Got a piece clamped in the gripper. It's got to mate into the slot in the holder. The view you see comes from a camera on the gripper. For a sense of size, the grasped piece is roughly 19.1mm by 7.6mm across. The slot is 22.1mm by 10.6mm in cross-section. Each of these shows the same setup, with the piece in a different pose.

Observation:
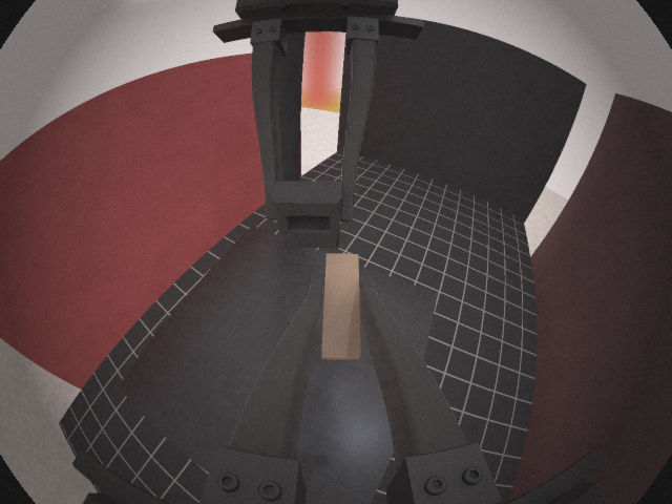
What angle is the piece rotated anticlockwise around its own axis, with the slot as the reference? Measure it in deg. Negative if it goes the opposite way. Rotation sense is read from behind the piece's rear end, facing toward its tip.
0
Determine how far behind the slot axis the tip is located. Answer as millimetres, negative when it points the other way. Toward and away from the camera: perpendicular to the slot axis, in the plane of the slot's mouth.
24.8
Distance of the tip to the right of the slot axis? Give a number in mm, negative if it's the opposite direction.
20.1
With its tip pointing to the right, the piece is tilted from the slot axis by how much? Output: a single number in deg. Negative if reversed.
0
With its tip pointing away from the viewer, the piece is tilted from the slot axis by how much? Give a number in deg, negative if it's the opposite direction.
-3
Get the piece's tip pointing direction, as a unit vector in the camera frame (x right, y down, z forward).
[0.02, -0.82, 0.57]

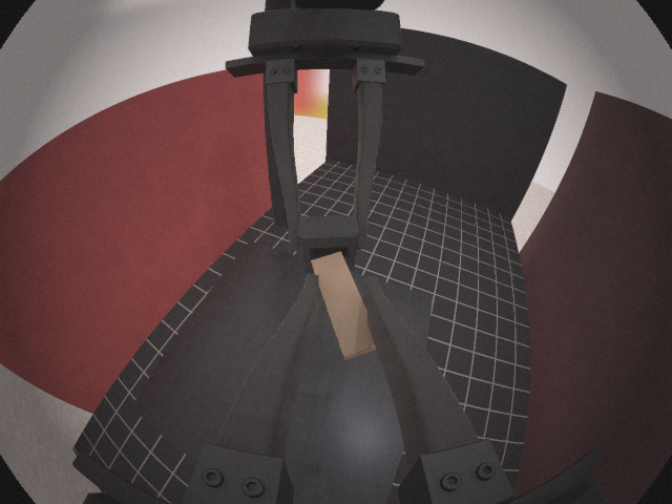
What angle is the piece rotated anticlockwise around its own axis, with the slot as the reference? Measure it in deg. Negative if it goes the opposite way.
6
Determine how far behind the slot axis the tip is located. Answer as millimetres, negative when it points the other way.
1.7
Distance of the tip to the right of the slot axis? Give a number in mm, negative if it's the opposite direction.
-2.0
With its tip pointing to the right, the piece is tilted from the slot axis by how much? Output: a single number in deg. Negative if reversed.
-15
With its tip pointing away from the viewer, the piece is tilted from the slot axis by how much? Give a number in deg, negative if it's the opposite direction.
1
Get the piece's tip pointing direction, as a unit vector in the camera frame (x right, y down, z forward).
[-0.31, -0.73, 0.61]

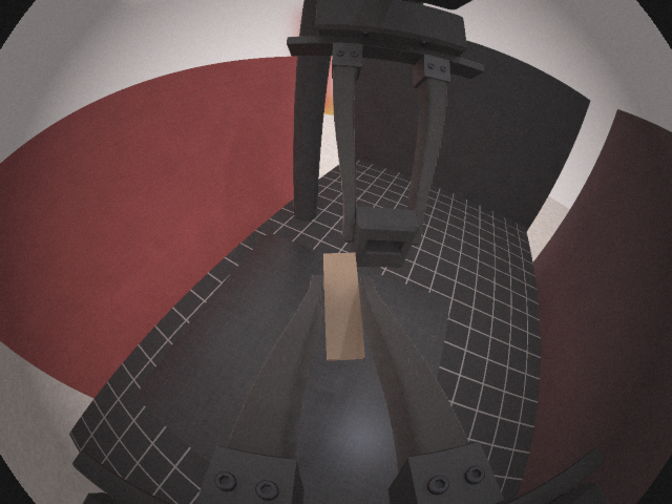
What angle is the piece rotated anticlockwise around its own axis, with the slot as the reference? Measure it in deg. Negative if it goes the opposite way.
1
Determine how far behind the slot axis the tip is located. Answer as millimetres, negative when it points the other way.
3.8
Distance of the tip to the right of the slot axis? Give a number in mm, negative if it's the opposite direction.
-27.7
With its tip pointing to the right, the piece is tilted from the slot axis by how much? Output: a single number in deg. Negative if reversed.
-3
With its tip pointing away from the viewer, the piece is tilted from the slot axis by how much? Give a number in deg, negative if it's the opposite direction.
-7
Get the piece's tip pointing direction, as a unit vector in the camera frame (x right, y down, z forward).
[-0.05, -0.85, 0.53]

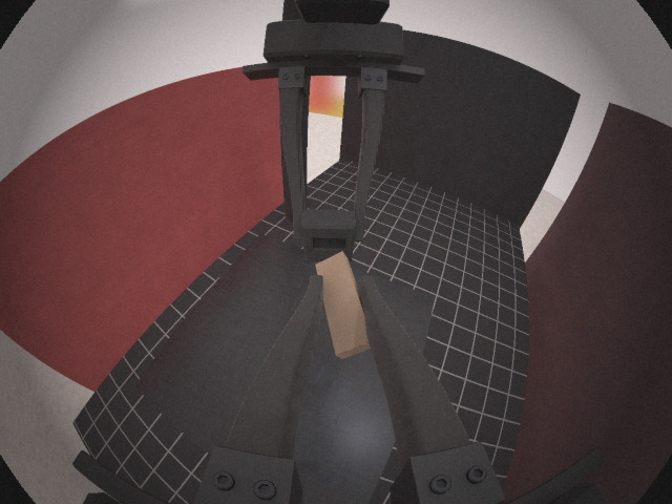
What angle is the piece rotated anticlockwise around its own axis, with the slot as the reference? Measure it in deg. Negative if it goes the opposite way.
26
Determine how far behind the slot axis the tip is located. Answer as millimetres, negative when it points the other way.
-3.8
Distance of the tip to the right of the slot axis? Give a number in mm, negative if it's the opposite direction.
2.0
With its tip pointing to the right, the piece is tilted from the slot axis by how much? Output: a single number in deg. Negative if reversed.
-13
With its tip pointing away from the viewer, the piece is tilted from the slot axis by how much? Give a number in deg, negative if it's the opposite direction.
9
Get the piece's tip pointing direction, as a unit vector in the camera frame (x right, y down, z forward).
[-0.21, -0.67, 0.71]

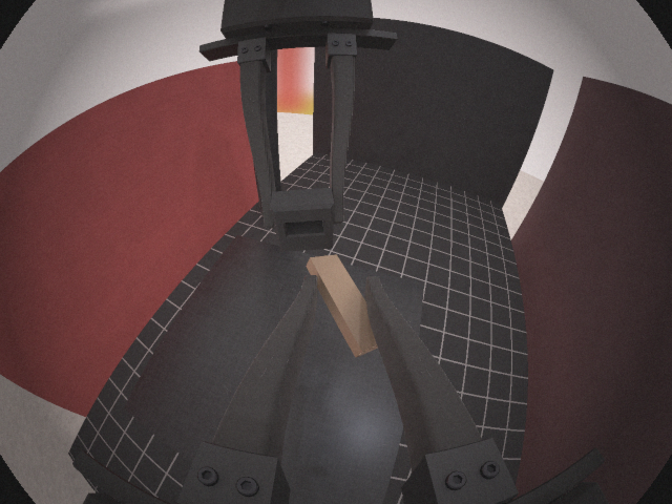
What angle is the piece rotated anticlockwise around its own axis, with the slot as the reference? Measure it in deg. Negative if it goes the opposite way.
-24
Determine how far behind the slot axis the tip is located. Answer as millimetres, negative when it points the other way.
15.2
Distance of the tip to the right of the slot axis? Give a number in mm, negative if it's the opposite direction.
8.8
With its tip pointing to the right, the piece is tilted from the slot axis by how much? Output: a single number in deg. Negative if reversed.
-21
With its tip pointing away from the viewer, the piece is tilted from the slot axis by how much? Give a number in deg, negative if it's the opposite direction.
-1
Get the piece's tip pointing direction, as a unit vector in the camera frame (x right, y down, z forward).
[-0.45, -0.72, 0.52]

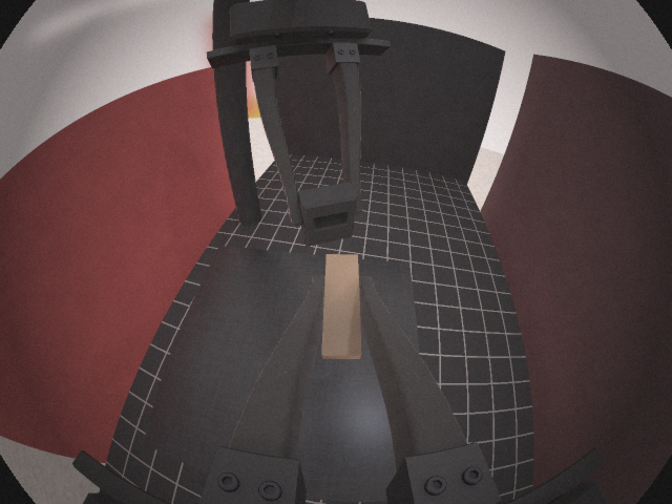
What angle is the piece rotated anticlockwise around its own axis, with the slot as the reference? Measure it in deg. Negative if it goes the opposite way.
1
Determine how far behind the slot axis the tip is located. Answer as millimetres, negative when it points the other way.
7.6
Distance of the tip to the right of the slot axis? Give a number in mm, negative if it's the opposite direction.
-2.8
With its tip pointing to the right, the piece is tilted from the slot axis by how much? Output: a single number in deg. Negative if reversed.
17
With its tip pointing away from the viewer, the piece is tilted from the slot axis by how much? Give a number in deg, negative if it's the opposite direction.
6
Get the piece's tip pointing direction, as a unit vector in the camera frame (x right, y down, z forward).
[0.02, -0.78, 0.62]

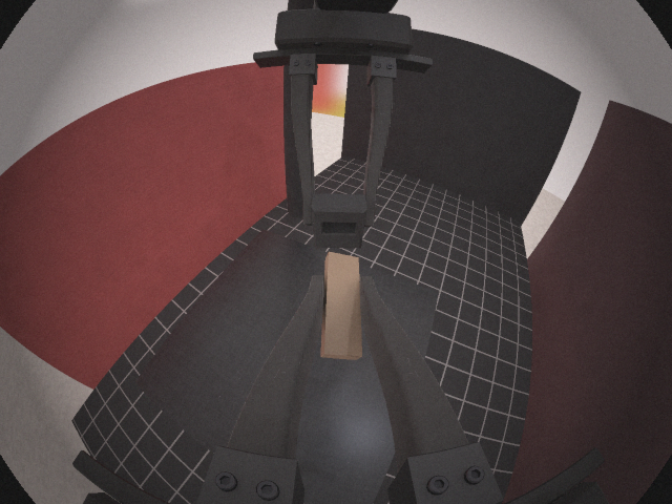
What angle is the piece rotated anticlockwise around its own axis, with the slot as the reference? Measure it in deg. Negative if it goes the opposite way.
-15
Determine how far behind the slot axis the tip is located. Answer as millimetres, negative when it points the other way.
1.7
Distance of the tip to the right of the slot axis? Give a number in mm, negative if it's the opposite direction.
1.8
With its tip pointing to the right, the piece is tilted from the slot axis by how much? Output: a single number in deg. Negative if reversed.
0
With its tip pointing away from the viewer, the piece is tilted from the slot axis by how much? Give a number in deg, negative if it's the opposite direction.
0
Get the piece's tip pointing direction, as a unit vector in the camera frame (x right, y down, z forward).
[0.02, -0.78, 0.62]

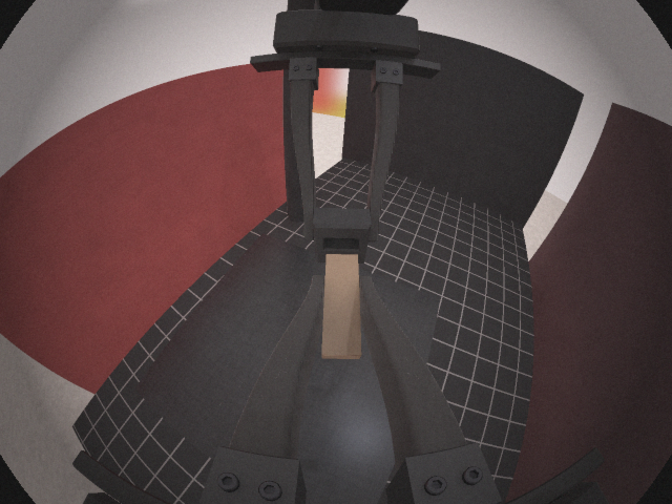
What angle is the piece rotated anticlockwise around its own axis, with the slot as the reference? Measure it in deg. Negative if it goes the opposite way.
0
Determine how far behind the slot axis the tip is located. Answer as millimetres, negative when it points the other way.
0.0
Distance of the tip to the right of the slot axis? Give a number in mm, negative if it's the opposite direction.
0.0
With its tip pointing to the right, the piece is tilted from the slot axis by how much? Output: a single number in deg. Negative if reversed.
0
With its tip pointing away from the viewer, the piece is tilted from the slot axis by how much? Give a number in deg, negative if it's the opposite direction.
0
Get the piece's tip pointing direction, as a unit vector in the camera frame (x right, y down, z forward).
[0.02, -0.78, 0.62]
